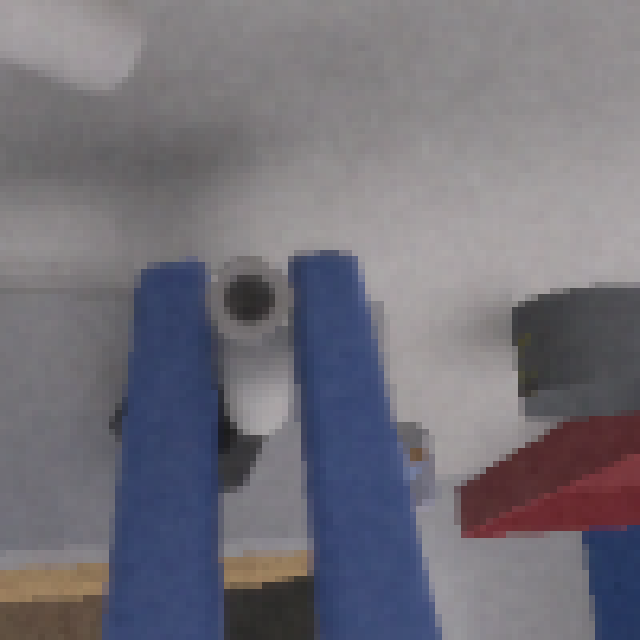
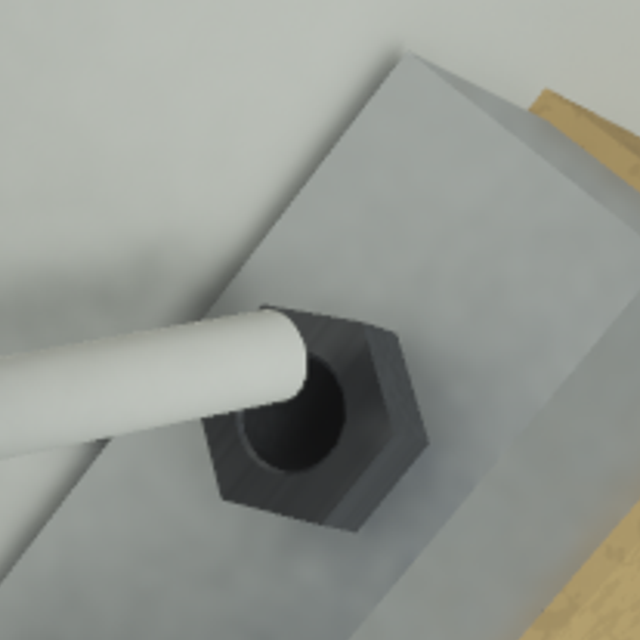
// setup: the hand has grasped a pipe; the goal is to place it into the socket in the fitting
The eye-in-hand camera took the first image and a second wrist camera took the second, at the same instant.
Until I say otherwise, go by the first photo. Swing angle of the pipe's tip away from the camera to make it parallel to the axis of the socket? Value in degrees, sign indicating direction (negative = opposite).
-20.4

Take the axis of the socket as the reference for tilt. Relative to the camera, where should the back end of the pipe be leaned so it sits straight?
Away from the camera

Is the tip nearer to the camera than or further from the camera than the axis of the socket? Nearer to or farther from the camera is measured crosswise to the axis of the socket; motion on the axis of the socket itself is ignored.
further

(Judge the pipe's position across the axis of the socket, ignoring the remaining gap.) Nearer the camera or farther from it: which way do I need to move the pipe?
Nearer the camera.
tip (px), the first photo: [258, 403]
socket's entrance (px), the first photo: [201, 416]
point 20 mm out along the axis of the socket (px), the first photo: [257, 388]
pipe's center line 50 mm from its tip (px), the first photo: [251, 325]
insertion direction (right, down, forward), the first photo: [-0.40, 0.37, 0.84]
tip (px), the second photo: [272, 355]
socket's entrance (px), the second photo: [290, 412]
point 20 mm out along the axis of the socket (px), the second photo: [159, 378]
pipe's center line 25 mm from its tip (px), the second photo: [44, 399]
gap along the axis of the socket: 7.8 mm
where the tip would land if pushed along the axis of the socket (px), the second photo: [321, 369]
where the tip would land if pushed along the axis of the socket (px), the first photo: [236, 414]

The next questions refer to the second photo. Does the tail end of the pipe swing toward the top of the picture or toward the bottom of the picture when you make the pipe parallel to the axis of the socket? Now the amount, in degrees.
up, 19.6°

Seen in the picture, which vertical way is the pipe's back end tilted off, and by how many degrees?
Down, 19.6°
